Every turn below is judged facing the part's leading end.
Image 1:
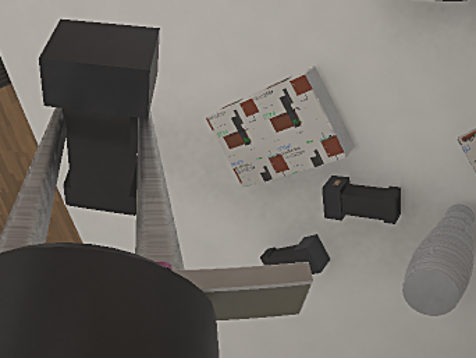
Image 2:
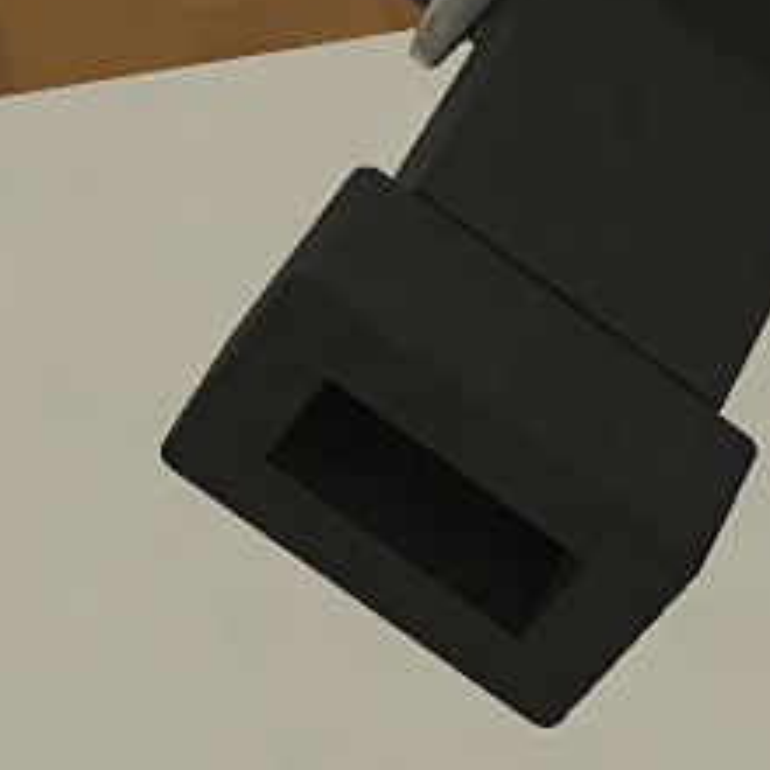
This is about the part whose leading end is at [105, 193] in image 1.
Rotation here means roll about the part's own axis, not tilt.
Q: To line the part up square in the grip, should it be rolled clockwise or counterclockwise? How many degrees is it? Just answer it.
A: clockwise, 8°

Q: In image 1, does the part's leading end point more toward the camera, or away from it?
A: away

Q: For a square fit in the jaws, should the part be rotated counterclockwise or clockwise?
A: clockwise
